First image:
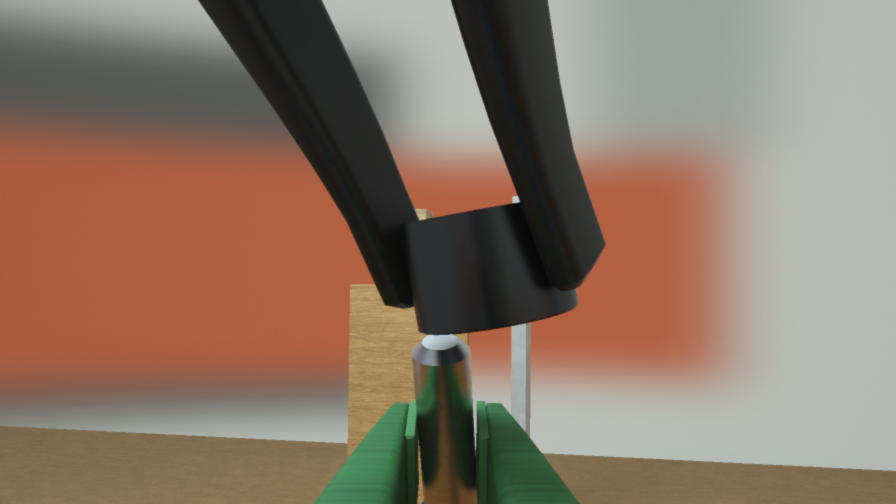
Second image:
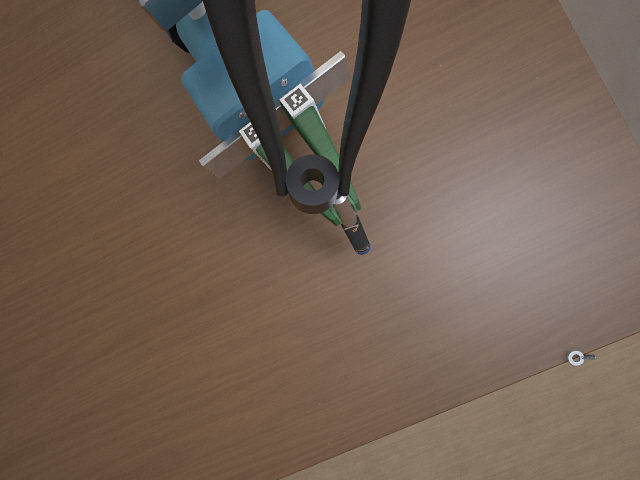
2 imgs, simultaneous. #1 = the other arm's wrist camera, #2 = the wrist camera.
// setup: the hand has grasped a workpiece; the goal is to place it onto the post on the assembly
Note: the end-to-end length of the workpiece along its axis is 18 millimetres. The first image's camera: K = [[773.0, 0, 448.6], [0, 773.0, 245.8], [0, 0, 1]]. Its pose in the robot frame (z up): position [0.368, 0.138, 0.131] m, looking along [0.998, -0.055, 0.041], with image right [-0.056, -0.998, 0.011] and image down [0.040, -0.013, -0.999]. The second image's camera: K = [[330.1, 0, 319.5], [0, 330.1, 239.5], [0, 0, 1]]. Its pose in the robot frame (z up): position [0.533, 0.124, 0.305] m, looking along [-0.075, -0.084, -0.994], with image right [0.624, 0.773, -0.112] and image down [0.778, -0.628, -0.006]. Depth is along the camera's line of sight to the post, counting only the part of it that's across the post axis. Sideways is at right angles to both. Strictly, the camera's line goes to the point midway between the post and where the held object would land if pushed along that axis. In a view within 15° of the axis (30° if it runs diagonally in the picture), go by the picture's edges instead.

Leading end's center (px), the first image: (498, 317)
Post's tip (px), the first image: (440, 341)
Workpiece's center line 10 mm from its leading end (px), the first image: (487, 258)
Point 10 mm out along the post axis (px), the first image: (436, 289)
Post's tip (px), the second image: (337, 194)
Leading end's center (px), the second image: (313, 190)
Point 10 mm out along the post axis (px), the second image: (332, 185)
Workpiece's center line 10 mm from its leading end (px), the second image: (312, 184)
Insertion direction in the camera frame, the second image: [0.28, 0.37, 0.89]
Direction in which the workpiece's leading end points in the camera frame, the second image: [0.00, 0.16, 0.99]
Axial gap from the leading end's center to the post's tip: 7.1 mm
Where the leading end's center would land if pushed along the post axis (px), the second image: (316, 197)
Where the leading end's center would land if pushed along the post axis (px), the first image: (499, 355)
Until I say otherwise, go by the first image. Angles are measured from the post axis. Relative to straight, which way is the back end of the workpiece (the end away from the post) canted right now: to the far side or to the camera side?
Far side
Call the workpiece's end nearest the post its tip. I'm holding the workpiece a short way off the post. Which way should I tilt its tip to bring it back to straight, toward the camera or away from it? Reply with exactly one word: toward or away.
away
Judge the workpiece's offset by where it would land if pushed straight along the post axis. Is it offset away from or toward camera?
Toward
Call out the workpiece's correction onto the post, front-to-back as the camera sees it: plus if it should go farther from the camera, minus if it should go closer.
+6.3 mm
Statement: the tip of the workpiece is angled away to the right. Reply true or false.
true
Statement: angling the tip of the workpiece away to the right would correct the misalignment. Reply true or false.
false
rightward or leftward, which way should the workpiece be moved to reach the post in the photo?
leftward
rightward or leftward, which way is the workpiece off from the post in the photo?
rightward
